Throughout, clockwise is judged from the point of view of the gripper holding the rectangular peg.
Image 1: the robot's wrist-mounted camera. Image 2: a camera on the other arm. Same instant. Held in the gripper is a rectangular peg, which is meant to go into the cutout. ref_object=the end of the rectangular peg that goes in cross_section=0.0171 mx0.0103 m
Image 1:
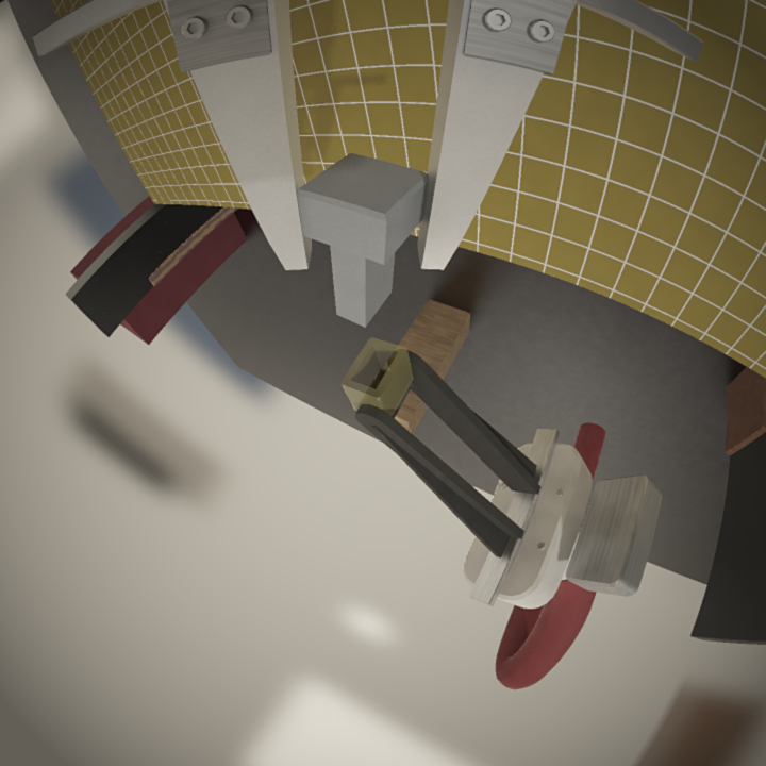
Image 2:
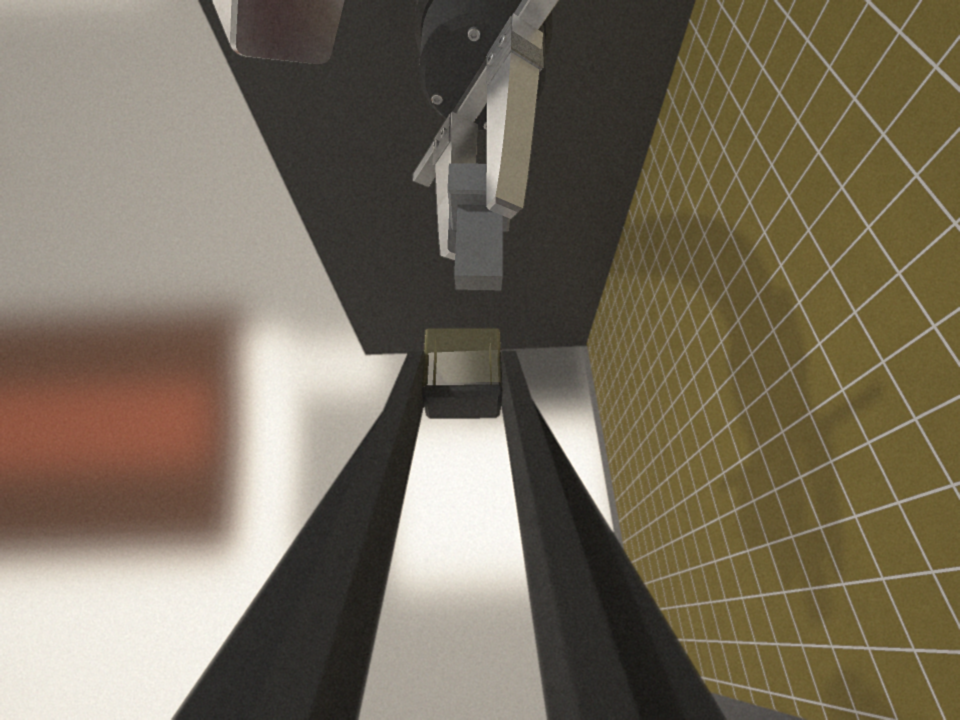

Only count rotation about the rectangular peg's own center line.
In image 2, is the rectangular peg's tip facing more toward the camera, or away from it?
toward
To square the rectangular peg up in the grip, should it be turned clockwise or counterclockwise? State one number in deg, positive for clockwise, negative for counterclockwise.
-30.4
